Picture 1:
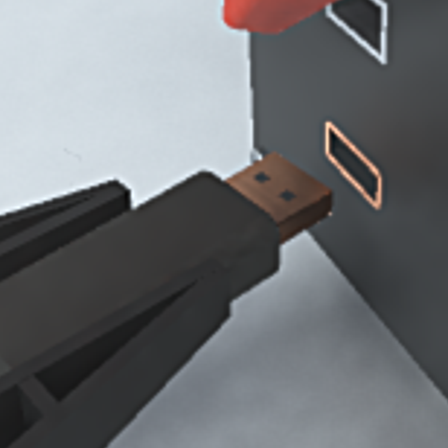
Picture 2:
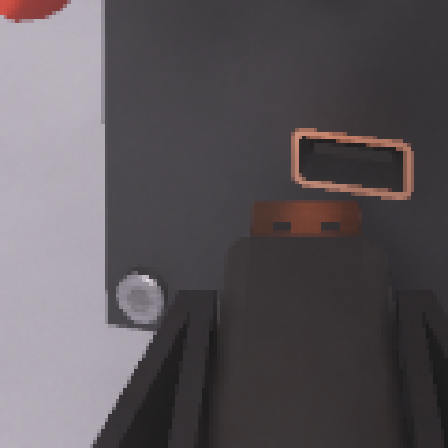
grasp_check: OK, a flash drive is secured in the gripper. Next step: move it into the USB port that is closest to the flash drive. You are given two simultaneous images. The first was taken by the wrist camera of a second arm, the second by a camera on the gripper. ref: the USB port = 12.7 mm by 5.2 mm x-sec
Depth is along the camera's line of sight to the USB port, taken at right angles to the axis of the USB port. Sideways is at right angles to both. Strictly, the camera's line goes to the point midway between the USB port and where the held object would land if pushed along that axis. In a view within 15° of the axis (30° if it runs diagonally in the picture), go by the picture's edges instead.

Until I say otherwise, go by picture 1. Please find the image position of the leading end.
(303, 181)

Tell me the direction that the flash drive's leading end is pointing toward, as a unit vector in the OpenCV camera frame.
[0.79, -0.38, 0.47]

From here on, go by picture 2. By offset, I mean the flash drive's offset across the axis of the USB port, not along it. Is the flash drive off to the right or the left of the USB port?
It's off to the left.

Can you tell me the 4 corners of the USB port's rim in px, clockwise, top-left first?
(298, 135), (405, 148), (405, 193), (299, 178)

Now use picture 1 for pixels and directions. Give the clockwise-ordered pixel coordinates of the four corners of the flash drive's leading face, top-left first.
(274, 149), (334, 189), (333, 214), (274, 173)

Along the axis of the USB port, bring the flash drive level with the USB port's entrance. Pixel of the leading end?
(336, 169)

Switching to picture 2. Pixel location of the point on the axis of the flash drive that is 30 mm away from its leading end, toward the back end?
(306, 405)

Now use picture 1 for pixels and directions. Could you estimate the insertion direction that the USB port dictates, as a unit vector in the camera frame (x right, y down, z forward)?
[0.92, -0.30, 0.27]

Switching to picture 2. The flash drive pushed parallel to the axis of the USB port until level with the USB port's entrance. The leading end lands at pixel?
(317, 193)

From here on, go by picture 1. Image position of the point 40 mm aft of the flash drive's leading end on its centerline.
(75, 318)

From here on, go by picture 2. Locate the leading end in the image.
(306, 219)

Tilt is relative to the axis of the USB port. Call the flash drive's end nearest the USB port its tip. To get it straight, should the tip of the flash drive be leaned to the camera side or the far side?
Lean it 7.6° to the camera side.

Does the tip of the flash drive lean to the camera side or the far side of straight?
It leans to the far side, by 7.6°.

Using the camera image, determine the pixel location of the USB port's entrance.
(351, 163)

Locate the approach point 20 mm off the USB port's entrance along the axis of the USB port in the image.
(309, 267)

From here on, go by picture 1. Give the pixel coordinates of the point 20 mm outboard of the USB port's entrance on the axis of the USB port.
(224, 211)

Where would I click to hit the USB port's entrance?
(352, 163)

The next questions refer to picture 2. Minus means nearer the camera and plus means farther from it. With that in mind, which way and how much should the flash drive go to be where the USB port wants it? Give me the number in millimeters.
-5.3 mm

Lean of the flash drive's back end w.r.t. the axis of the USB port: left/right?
Right

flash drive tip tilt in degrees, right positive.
-12.4

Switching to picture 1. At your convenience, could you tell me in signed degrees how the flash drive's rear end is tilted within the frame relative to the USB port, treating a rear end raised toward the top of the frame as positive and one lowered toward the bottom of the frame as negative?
-8.6°

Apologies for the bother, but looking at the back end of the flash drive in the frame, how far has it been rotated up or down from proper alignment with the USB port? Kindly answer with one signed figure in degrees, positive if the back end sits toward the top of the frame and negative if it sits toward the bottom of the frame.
-8.6°
